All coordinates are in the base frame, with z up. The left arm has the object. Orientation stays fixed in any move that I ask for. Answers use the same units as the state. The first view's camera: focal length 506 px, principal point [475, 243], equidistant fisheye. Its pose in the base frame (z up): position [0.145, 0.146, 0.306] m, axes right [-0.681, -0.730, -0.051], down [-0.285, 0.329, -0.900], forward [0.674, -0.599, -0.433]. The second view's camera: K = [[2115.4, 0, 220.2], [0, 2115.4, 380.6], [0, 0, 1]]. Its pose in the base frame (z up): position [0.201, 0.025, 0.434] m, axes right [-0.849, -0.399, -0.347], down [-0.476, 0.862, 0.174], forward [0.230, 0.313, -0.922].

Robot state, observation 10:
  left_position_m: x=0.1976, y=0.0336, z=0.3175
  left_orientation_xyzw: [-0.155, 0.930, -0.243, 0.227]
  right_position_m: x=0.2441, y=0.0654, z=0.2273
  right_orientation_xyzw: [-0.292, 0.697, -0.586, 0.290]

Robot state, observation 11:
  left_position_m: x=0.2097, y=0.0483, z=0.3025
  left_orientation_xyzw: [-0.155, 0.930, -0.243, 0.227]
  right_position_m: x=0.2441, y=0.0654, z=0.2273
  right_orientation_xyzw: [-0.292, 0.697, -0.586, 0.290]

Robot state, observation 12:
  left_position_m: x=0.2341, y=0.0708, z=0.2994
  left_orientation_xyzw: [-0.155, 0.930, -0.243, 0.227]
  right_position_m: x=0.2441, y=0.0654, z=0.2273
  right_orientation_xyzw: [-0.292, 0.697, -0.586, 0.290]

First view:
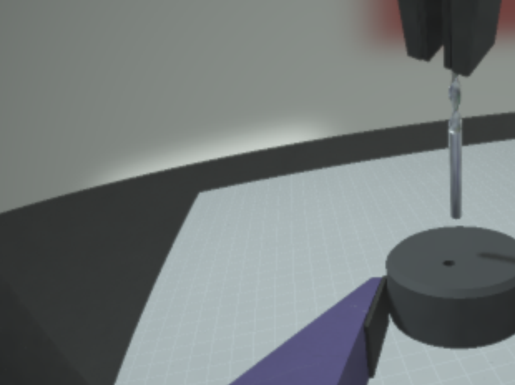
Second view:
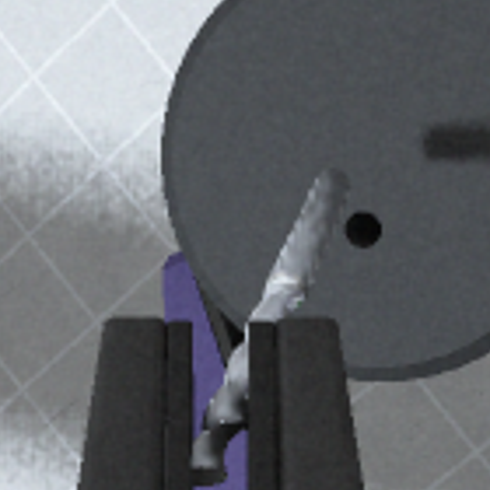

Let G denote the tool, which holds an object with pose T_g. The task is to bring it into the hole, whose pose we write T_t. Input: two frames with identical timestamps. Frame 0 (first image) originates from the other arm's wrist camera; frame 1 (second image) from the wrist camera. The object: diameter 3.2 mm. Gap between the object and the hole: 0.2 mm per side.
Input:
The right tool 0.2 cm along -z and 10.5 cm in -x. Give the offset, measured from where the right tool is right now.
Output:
x=-0.1050, y=0.0000, z=-0.0020
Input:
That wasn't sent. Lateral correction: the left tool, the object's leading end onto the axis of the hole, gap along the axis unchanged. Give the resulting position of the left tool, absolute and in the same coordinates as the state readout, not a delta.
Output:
x=0.2319, y=0.0754, z=0.2995
